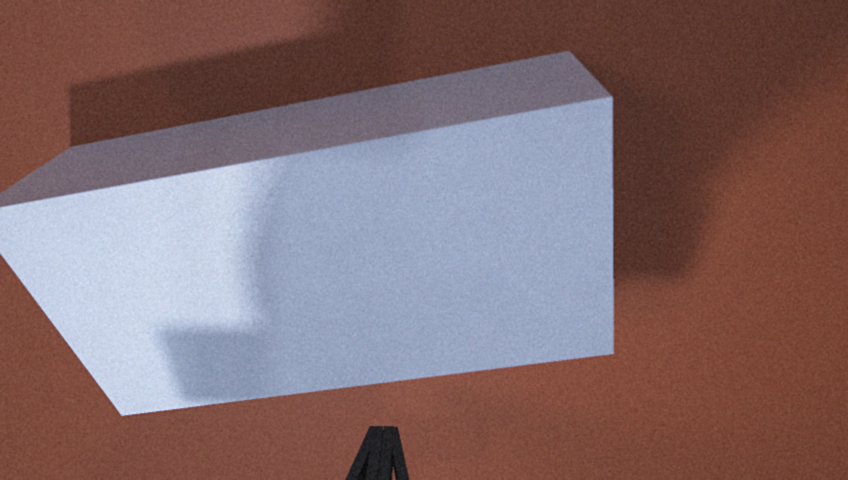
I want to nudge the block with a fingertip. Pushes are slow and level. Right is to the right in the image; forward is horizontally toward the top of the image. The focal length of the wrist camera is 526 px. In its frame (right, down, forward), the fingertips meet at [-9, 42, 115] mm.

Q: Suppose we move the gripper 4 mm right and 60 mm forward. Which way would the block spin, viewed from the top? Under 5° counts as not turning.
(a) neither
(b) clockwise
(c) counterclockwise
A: c

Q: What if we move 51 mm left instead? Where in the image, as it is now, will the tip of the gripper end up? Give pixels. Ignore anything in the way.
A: [154, 429]
